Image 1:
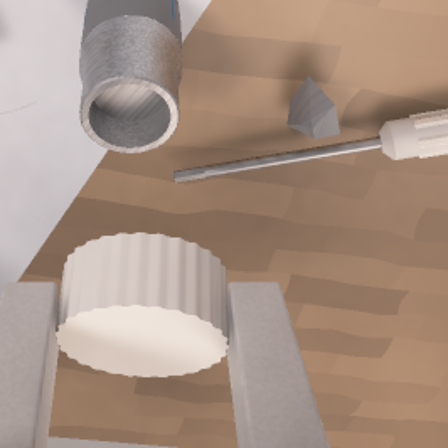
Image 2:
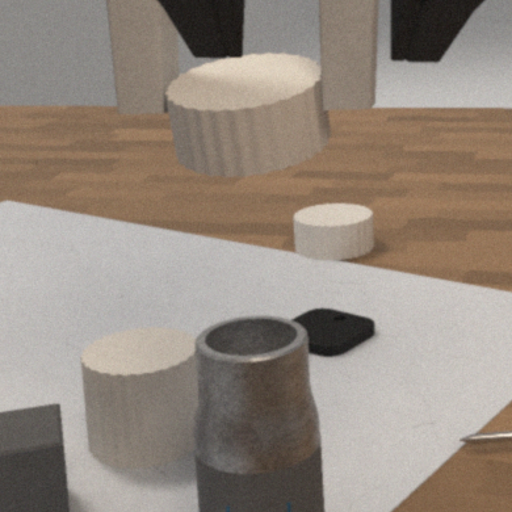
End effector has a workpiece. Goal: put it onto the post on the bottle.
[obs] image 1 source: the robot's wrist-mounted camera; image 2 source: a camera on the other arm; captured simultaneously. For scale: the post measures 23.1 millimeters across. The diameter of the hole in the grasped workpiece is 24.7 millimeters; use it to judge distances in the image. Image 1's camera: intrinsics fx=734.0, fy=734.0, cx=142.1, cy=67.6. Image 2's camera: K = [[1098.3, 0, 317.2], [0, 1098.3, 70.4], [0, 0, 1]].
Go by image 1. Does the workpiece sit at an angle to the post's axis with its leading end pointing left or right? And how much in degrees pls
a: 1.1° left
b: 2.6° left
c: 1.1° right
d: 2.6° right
d

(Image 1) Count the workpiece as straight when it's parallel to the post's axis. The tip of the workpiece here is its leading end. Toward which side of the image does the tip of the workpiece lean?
Right

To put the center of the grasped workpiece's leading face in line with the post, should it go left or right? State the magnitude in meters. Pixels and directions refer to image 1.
left, 0.0037 m

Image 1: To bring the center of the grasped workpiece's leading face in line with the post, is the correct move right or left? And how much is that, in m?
left, 0.0037 m

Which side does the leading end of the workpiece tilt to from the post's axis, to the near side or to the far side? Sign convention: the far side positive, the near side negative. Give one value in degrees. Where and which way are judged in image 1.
-11.0

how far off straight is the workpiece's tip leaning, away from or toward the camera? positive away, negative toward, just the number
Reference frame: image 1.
-11.0°

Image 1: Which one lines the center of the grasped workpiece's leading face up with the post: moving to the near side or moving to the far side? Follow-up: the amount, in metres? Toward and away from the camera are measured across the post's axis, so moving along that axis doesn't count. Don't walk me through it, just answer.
near side, 0.0037 m

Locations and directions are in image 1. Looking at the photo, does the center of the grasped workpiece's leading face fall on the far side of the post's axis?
yes
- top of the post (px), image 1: (129, 117)
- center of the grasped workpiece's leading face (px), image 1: (145, 274)
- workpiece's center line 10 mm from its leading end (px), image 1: (142, 326)
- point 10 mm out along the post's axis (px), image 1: (128, 146)
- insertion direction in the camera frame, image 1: [0.00, -0.59, 0.81]
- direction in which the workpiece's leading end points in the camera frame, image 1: [0.05, -0.73, 0.68]
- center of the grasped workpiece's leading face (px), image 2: (253, 143)
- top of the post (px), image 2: (251, 336)
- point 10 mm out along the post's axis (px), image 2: (248, 289)
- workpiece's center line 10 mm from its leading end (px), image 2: (246, 95)
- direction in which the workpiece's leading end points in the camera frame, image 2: [0.12, 0.93, 0.34]
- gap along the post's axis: 0.0413 m
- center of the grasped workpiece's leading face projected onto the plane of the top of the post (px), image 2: (265, 343)
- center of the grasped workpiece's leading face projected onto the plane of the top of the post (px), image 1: (145, 129)
